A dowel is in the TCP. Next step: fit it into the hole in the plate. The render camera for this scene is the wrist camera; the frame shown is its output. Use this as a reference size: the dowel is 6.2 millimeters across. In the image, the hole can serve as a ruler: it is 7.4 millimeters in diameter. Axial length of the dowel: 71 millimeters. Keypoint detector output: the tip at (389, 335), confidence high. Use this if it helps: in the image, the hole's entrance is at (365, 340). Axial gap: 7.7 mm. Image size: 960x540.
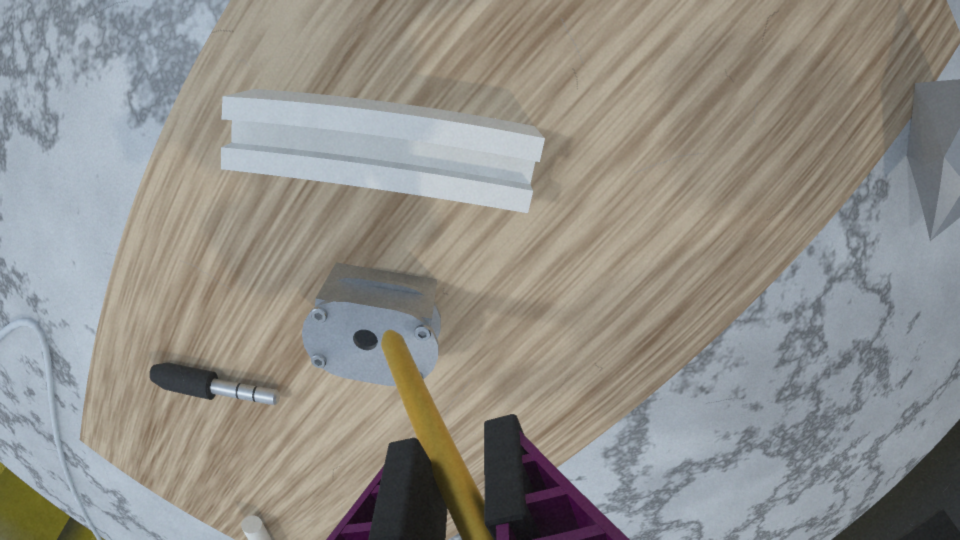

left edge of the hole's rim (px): (353, 336)
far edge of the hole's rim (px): (362, 349)
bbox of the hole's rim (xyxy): [353, 329, 377, 350]
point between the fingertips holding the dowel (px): (465, 458)
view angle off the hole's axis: 37°
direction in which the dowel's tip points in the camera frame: [-0.37, -0.38, 0.85]
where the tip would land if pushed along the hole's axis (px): (393, 320)
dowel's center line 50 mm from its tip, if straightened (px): (353, 490)
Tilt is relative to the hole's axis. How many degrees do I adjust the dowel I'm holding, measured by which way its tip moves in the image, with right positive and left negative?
18°
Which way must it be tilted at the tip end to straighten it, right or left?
right
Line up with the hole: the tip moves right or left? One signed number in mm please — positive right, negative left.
-6.1
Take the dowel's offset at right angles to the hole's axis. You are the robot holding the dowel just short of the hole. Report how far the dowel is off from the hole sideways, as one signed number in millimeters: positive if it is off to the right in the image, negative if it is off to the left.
+6.1 mm
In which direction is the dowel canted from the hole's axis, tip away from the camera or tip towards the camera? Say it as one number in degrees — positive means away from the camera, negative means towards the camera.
10
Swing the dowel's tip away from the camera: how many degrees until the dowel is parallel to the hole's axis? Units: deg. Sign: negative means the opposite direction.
-10
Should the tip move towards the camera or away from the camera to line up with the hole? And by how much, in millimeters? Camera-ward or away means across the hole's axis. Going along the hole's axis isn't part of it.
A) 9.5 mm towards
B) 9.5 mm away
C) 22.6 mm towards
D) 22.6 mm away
B
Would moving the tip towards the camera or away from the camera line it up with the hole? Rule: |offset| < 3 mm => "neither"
away
